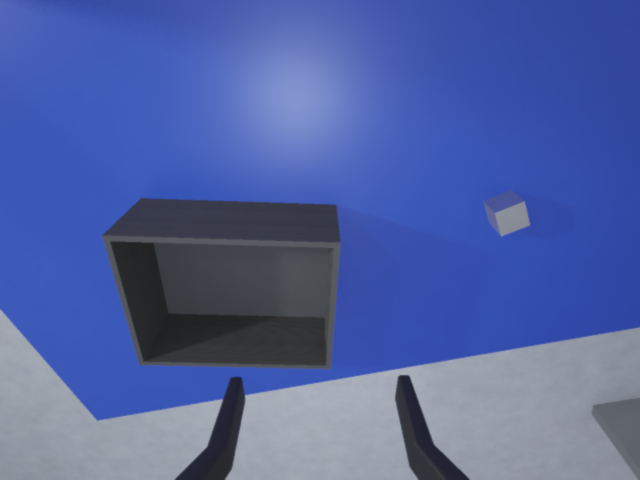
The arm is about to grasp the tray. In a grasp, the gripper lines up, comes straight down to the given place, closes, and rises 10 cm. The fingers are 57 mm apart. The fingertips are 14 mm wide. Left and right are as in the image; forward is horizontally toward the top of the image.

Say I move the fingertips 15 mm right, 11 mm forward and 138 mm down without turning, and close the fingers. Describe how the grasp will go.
The fingers miss it, and close on air.

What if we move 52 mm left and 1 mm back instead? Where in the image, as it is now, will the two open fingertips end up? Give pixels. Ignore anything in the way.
(105, 391) and (257, 389)
